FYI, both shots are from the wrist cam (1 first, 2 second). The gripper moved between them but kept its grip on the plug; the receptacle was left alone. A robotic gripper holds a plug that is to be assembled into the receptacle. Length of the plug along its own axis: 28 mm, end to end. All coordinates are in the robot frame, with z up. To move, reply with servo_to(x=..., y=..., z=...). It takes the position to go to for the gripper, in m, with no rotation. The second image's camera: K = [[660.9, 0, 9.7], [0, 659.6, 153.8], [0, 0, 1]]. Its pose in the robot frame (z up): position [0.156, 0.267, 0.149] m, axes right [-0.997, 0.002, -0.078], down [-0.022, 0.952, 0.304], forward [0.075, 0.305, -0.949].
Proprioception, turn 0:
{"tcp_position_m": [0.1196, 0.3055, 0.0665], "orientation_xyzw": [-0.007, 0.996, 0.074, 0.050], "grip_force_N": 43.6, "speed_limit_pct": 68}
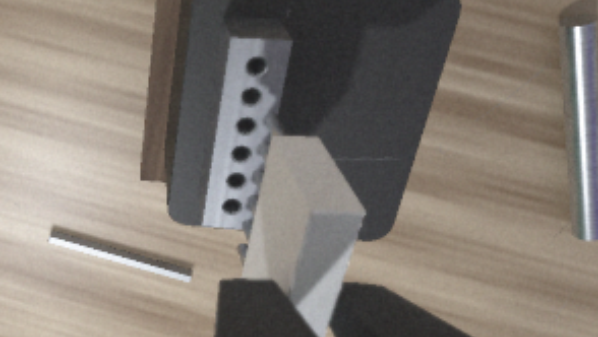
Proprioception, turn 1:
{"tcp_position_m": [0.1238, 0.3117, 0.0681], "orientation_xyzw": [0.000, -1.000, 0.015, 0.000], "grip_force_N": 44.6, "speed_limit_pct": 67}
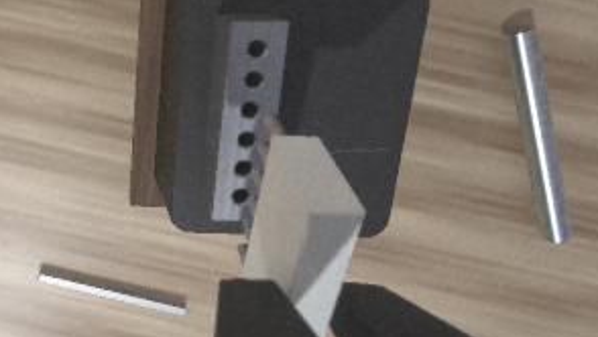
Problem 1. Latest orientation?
[0.000, -1.000, 0.015, 0.000]
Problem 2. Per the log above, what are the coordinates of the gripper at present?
[0.1238, 0.3117, 0.0681]
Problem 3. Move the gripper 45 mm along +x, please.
servo_to(x=0.1688, y=0.3117, z=0.0681)
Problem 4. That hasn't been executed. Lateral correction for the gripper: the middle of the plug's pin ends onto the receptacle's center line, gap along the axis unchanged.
servo_to(x=0.1244, y=0.3030, z=0.0681)
